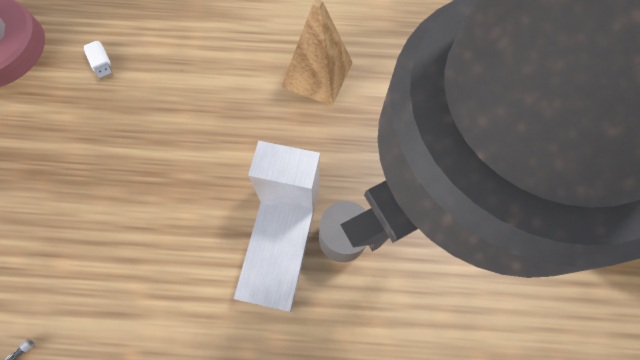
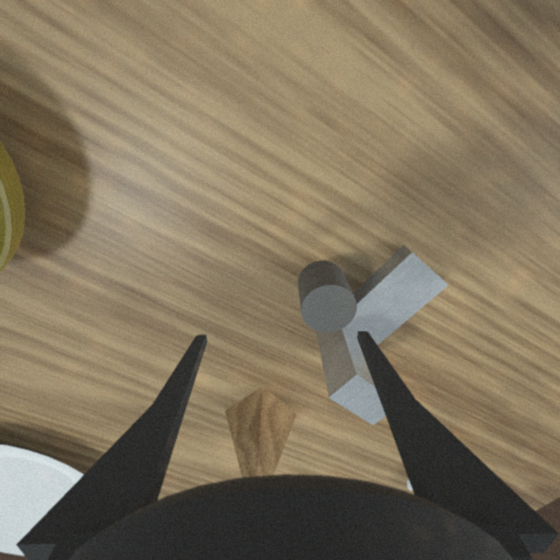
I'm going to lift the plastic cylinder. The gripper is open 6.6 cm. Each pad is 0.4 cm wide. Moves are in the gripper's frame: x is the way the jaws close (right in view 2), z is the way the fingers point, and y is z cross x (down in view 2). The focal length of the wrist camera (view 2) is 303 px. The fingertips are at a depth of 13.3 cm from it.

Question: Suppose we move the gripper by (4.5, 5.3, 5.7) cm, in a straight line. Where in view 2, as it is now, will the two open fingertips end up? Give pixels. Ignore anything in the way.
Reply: (300, 347) and (396, 345)

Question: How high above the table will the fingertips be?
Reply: 4.4 cm

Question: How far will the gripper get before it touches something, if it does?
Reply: All the way

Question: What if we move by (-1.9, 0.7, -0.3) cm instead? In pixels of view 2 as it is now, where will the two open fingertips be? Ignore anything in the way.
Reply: (163, 355) and (314, 352)

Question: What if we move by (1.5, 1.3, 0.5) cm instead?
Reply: (244, 352) and (384, 349)
